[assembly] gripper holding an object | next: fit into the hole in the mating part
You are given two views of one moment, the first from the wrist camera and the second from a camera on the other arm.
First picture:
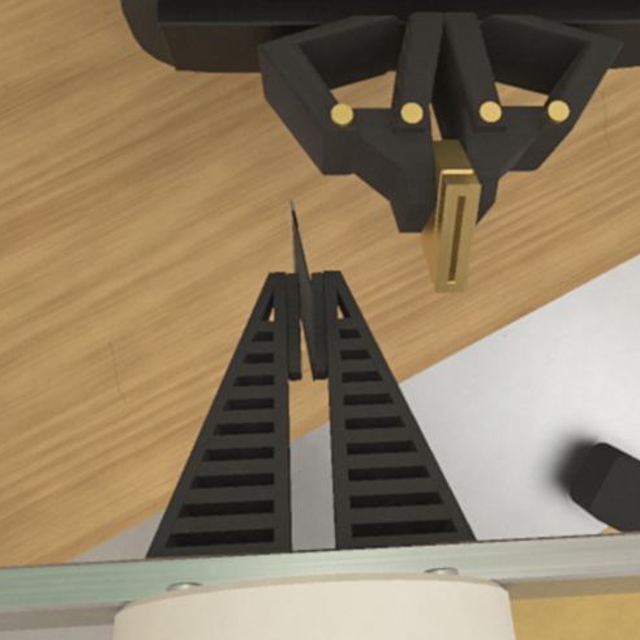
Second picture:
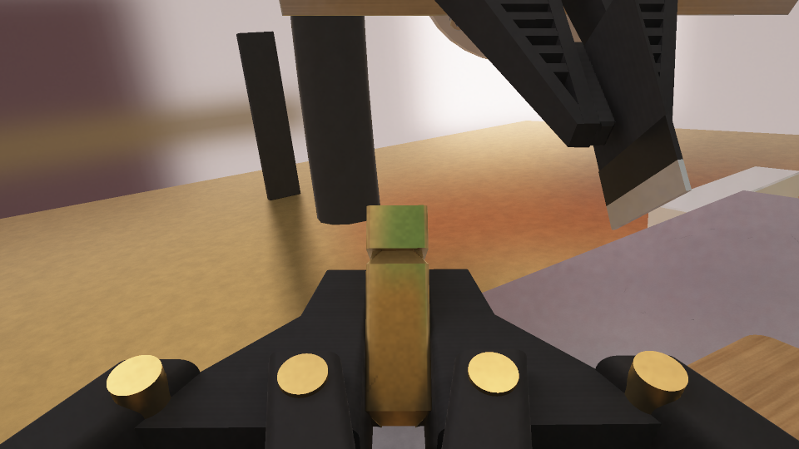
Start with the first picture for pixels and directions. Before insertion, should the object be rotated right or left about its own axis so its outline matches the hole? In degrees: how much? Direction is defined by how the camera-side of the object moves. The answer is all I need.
0.0°
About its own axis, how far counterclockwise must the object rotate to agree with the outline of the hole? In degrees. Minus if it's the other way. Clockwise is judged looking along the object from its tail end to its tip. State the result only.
0.0
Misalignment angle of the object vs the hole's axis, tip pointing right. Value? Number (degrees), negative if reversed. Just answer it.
-5.8
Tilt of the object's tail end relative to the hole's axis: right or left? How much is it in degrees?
5.8° right
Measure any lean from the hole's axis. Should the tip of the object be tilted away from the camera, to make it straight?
Yes
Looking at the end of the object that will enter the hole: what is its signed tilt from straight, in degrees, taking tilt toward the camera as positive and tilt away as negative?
1.9°
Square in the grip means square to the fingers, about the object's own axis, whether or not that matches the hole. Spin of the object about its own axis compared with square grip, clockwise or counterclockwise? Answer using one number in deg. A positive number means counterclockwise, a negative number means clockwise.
-0.1
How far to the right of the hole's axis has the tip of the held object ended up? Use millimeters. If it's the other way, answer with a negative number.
-33.8
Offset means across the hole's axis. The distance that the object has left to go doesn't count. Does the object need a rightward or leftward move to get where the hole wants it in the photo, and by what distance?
Rightward, 33.8 mm
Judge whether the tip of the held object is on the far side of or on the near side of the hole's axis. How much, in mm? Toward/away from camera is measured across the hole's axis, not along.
8.6 mm to the near side
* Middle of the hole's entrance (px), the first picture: (456,241)
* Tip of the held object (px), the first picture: (292,244)
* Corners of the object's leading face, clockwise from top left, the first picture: (289,201), (292,200), (296,283), (293,283)
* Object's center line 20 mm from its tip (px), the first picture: (305,301)
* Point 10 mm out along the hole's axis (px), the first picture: (466,267)
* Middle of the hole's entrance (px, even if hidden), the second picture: (397,230)
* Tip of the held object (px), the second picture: (645,213)
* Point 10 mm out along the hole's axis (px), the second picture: (396,164)
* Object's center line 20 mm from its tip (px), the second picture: (614,85)
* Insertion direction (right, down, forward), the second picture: [0.01, 0.97, -0.23]
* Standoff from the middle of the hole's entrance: 1.9 mm
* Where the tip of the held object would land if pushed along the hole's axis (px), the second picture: (647,226)
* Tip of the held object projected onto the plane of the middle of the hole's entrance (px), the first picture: (292,239)
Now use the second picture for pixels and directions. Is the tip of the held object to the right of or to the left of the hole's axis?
Right
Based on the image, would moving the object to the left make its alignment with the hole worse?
No
